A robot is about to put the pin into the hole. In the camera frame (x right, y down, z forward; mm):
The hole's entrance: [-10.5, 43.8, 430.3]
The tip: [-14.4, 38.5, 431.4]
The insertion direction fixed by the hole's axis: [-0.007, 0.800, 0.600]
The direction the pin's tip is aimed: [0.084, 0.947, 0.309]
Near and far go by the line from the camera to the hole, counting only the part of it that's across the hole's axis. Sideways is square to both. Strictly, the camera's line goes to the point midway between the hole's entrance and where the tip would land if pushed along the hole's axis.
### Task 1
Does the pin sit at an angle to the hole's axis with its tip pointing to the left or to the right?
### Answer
Right

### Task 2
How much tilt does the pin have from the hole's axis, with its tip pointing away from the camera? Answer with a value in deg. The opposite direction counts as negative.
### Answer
-19

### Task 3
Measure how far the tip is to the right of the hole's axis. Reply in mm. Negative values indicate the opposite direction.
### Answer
-3.8

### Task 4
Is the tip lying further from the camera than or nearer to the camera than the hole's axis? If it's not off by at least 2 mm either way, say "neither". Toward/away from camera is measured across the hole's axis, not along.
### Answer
Further
